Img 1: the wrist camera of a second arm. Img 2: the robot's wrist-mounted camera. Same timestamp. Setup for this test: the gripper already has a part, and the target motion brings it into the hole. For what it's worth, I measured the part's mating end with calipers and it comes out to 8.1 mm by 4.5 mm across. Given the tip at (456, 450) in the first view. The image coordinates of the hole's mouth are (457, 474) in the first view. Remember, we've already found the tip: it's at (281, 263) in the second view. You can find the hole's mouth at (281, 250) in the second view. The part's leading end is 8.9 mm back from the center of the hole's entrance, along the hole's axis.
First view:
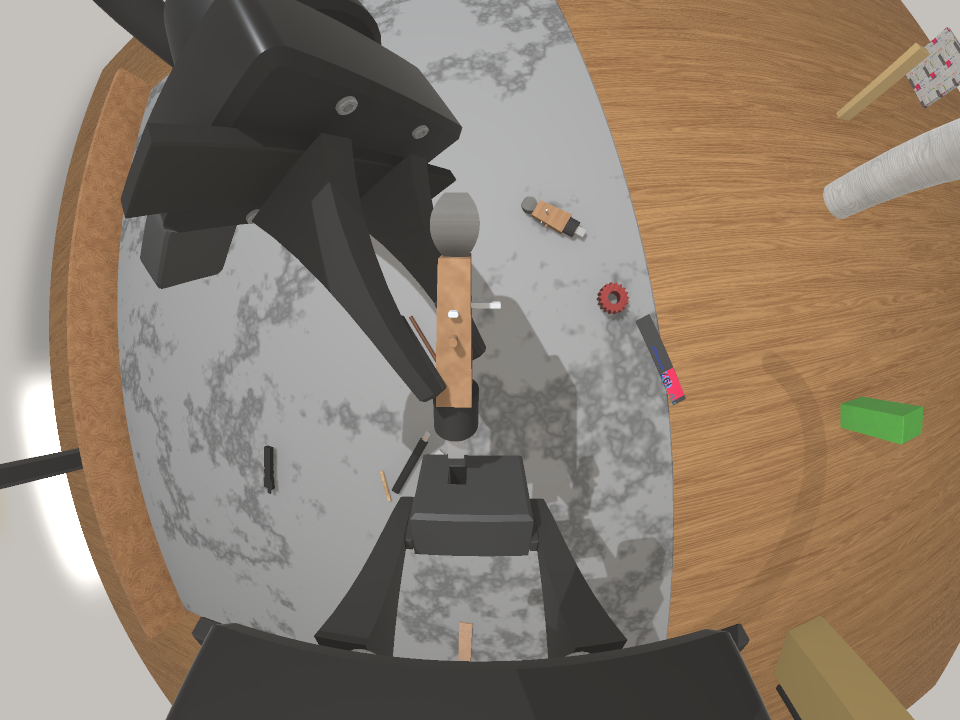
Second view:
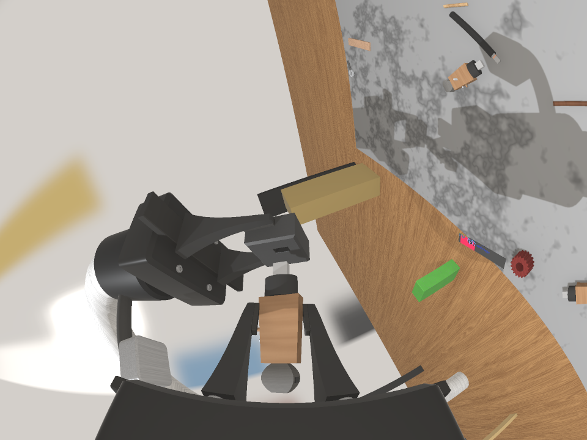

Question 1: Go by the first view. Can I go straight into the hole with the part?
Yes. It's lined up and straight, so push it straight in.
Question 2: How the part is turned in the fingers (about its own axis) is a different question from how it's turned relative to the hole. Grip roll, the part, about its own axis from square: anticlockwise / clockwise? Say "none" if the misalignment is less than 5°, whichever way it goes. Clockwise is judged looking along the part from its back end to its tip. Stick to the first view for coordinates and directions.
anticlockwise
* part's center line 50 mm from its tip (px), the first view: (456, 275)
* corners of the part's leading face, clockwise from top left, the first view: (449, 443), (464, 443), (463, 458), (448, 458)
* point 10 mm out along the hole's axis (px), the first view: (457, 447)
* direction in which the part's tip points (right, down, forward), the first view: [-0.02, 0.94, 0.34]
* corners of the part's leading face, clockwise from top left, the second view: (273, 263), (286, 261), (288, 264), (276, 266)
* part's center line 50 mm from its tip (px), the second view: (280, 354)
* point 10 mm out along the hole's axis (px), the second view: (281, 265)
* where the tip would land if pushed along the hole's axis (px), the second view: (281, 249)
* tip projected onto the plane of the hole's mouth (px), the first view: (456, 474)
